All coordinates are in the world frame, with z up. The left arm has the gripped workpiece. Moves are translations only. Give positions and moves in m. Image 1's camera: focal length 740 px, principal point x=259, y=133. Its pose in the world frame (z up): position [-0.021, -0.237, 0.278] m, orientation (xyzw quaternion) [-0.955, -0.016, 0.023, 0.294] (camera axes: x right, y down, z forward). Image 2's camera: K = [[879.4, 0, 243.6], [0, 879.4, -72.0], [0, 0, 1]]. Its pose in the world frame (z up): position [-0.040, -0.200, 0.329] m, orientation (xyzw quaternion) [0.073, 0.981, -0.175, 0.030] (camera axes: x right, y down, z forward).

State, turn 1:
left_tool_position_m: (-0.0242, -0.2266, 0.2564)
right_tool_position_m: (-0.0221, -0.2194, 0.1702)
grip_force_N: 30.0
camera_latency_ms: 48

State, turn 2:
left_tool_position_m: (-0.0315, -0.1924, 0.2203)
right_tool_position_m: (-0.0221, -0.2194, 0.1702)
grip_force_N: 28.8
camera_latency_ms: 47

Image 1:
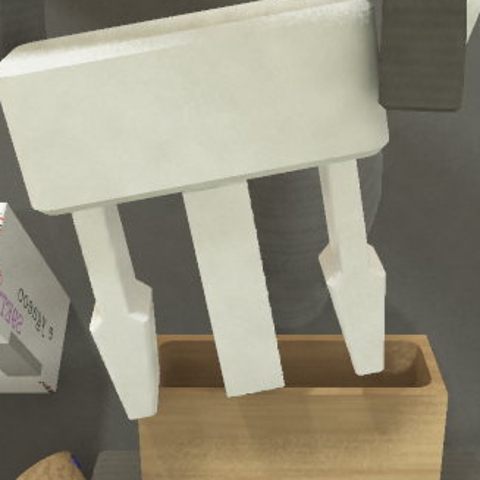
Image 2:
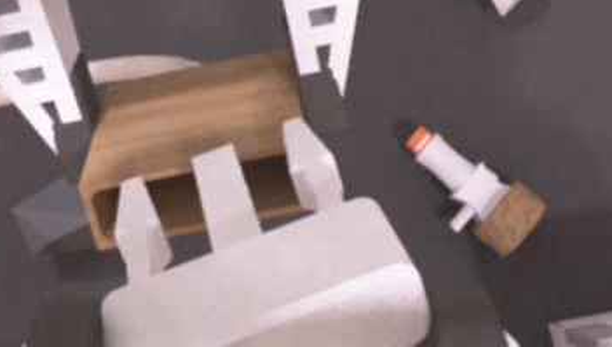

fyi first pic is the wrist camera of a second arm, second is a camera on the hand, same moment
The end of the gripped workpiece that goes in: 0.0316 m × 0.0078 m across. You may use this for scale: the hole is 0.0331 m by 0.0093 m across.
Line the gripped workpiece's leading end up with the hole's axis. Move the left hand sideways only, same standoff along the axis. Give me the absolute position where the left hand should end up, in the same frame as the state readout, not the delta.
(-0.0275, -0.1879, 0.2169)
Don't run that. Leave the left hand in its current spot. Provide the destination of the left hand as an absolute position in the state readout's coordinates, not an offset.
(-0.0315, -0.1924, 0.2203)
